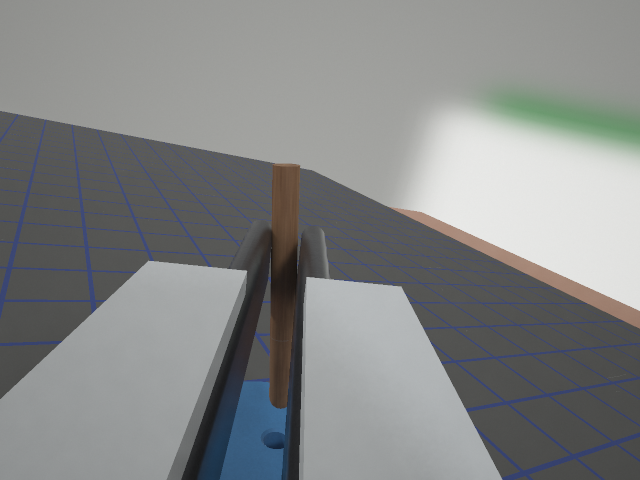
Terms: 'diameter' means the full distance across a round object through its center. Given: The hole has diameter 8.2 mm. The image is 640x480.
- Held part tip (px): (280, 406)
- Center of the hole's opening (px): (276, 438)
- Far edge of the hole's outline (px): (277, 429)
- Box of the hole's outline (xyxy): [263, 429, 288, 447]
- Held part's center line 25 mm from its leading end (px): (282, 334)
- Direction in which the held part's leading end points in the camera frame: [-0.04, 0.96, 0.27]
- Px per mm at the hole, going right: 3.1
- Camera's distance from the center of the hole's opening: 15.8 cm
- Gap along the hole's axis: 12.7 mm
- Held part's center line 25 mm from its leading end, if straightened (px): (288, 334)
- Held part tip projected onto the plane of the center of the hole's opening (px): (277, 440)
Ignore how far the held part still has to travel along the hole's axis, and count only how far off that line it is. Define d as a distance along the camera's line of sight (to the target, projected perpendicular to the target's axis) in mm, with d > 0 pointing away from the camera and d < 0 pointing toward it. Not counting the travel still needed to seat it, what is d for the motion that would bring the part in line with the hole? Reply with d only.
1.0
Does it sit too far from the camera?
No.
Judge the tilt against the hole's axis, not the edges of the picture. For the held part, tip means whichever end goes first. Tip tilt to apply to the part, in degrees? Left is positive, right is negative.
+4°
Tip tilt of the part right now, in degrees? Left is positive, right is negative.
-4°
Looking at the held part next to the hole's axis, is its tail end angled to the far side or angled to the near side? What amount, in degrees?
1 deg to the near side
